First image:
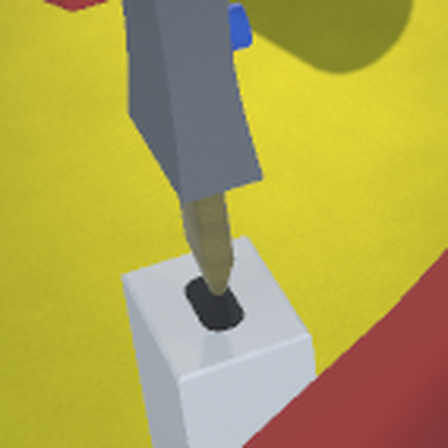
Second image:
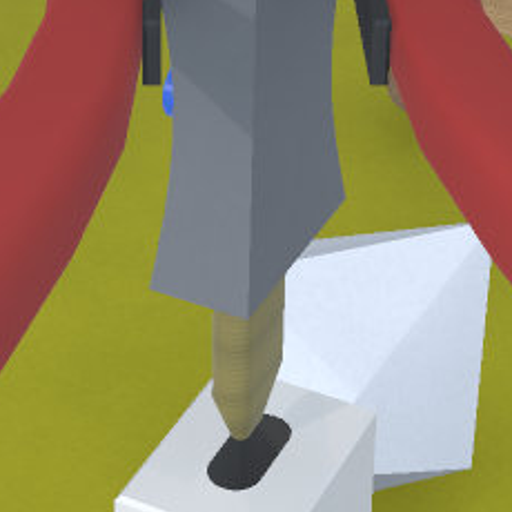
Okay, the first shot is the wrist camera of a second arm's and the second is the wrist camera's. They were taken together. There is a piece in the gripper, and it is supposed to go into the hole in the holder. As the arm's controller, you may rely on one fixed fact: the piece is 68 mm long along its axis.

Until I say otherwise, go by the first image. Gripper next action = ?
It's lined up and straight, so slide it straight in.

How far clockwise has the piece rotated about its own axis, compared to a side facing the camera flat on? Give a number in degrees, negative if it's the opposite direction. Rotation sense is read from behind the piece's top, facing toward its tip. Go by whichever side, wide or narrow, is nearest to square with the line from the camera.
-14
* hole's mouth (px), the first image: x=214, y=302
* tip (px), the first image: x=214, y=284
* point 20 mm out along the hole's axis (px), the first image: x=190, y=145
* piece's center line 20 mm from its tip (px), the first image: x=190, y=125
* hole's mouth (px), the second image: x=249, y=451
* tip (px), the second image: x=246, y=425
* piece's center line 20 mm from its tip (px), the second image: x=251, y=216
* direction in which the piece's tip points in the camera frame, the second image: [0.00, 0.91, 0.42]
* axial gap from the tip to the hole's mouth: 2.4 mm
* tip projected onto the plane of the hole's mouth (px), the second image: x=246, y=449
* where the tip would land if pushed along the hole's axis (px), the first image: x=217, y=302

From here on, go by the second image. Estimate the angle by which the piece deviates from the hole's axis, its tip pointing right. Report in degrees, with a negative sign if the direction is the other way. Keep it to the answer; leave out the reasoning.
0

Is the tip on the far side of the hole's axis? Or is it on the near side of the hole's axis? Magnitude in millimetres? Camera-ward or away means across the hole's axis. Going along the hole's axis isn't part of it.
far side, 0.2 mm
